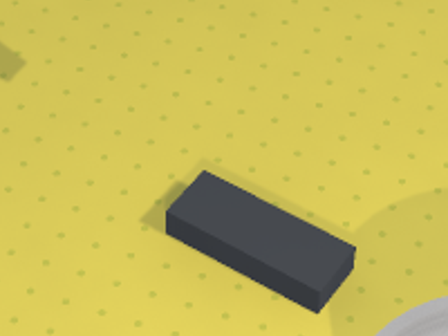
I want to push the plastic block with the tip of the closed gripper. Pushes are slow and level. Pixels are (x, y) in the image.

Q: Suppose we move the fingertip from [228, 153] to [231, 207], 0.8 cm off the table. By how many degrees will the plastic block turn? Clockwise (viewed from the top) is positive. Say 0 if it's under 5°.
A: -14

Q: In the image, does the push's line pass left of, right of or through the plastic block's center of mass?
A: Left of it

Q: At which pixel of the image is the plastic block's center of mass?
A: [259, 240]
